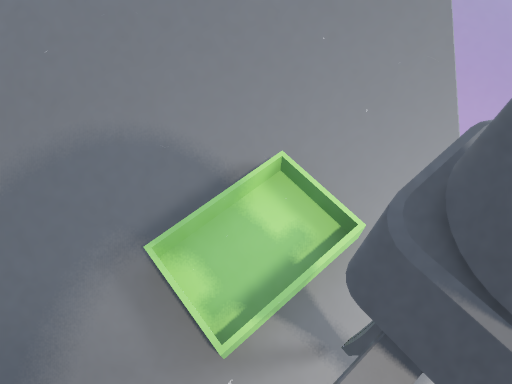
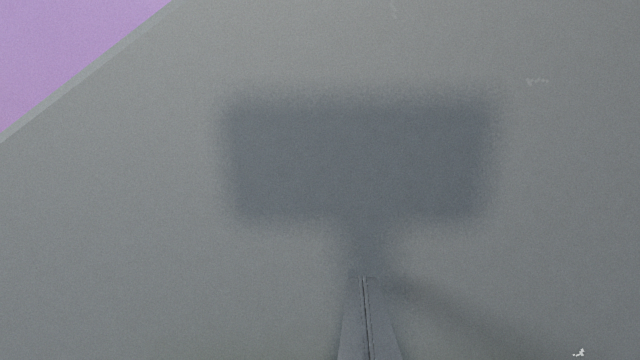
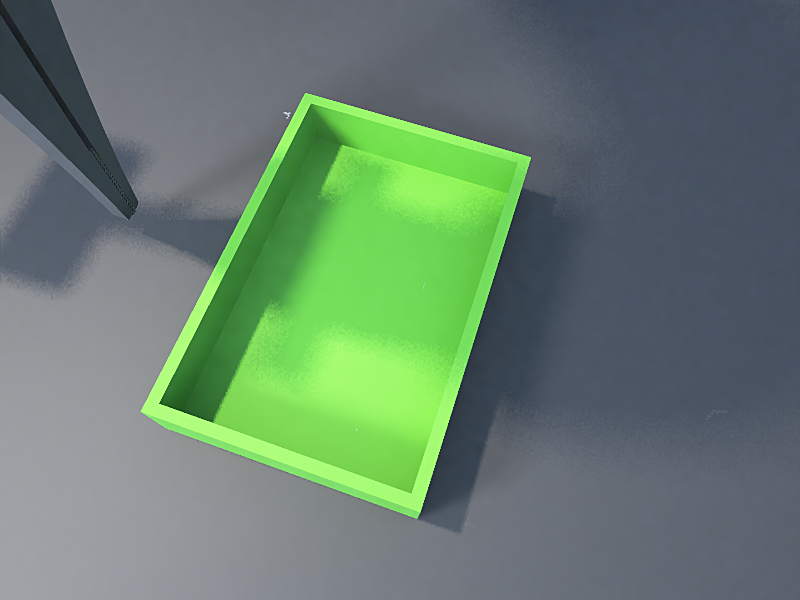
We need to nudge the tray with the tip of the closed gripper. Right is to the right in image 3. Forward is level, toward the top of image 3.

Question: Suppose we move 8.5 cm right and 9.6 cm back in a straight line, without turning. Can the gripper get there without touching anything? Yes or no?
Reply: No
